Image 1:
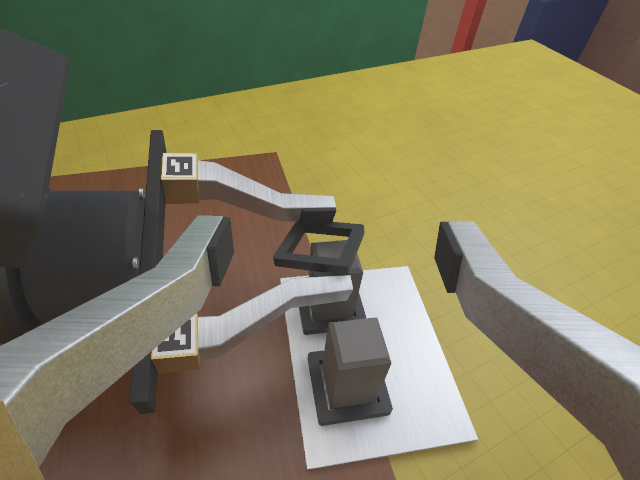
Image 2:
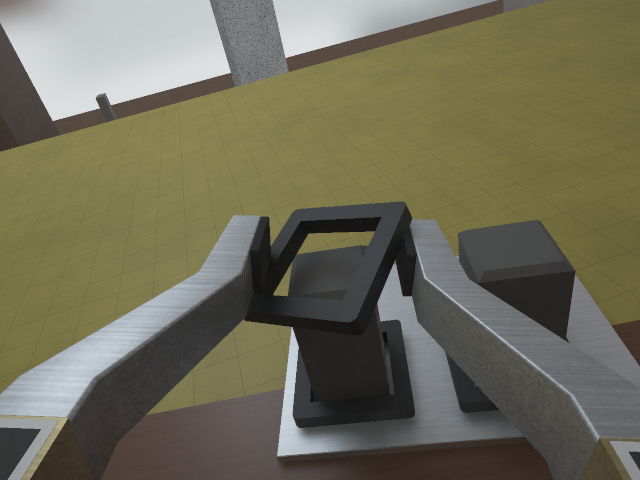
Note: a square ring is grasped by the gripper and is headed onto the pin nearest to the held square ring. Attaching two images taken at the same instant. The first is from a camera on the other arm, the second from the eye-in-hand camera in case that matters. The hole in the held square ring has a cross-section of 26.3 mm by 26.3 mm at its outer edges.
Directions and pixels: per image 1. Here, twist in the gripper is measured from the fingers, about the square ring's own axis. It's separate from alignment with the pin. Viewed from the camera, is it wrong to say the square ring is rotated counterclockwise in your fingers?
Yes

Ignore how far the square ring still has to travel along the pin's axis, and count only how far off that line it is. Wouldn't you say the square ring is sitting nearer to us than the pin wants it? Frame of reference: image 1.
Yes

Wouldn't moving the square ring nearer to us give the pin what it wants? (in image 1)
No

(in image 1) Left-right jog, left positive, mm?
-8.4 mm

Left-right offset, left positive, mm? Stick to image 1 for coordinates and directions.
8.4 mm

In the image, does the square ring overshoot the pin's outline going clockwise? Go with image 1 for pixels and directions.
Yes.

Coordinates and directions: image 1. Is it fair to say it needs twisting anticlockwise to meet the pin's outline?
Yes

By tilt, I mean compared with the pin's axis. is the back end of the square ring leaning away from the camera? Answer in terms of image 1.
yes

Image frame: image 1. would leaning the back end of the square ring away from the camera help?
no

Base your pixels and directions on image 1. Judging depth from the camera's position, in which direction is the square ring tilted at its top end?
Away from the camera's position

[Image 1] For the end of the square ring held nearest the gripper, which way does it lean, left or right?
left

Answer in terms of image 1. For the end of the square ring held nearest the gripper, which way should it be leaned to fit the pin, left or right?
right
